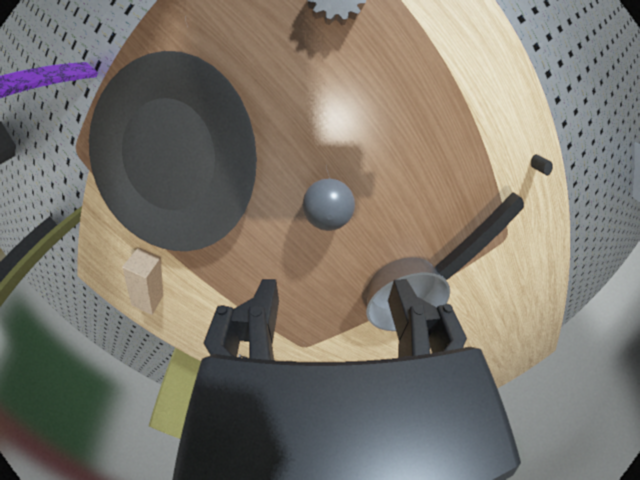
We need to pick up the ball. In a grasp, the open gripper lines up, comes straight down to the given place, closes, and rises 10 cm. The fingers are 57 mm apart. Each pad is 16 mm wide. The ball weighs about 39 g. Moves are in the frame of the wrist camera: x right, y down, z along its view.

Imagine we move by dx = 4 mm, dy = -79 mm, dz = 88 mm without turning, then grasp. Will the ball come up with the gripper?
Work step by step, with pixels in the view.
Open fingertips: (301, 178) and (365, 180)
Their height above the table: 33 mm
Way in: clear.
The fingers overlap it by 6 mm from their tips.
They only catch its edge, so the first finger pushes it aside.
Answer: No.

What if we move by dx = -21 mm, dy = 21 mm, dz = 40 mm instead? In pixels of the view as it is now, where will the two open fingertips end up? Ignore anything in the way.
(259, 307) and (342, 309)

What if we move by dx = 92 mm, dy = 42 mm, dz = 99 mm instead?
(394, 310) and (444, 306)
